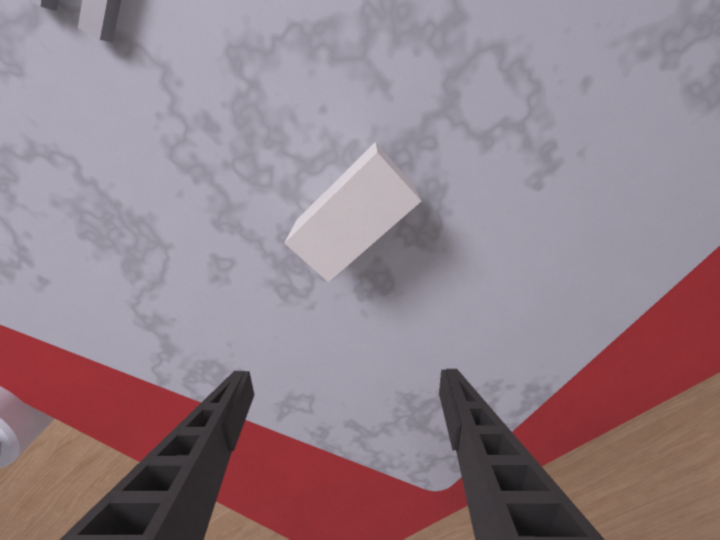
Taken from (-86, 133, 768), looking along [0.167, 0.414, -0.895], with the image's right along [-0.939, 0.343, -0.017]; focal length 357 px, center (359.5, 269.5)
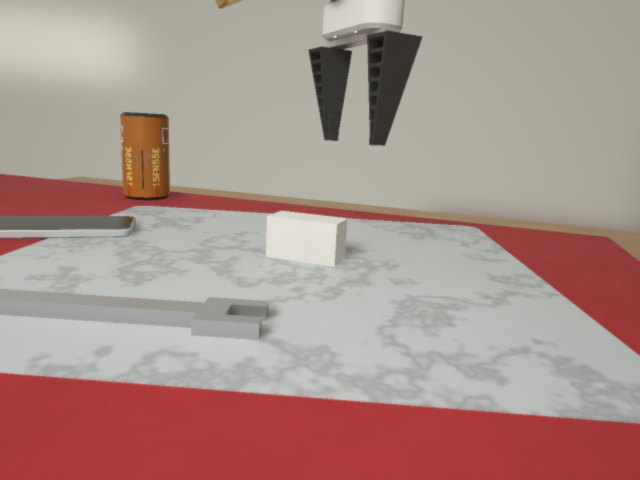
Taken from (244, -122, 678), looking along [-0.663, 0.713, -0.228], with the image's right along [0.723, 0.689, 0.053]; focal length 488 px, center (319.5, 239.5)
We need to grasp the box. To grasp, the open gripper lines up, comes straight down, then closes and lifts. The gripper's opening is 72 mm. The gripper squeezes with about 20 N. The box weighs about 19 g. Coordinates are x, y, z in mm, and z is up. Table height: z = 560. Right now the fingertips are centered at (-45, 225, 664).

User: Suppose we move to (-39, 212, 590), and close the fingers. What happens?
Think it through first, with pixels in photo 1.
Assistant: Open fingertips: (270, 271) and (398, 269)
Their height above the table: 30 mm
Way in: clear.
The fingers overlap it by 8 mm from their tips.
They meet a corner or a slope.
That's too steep for friction to hold.
Answer: It slips out as the fingers close.

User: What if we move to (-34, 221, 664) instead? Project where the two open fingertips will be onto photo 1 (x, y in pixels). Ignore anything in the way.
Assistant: (223, 382) and (410, 380)

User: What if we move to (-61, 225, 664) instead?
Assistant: (291, 371) and (483, 370)

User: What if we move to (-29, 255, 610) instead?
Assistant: (281, 358) and (408, 357)

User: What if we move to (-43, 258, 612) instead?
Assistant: (304, 358) and (434, 357)
